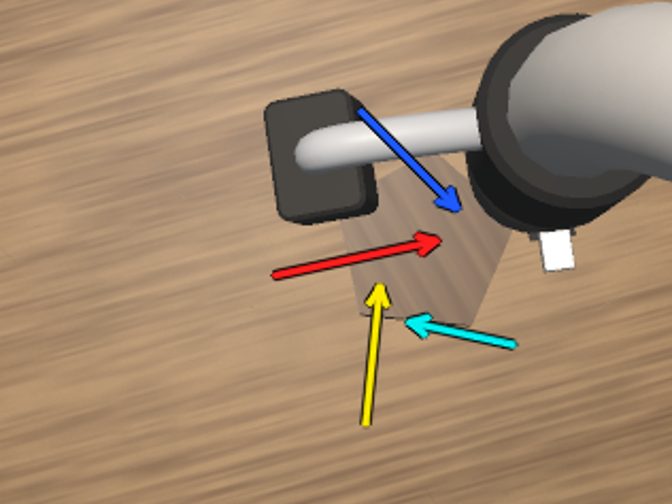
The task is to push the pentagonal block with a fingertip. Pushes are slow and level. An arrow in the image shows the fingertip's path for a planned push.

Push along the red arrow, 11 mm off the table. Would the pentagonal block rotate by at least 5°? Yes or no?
No
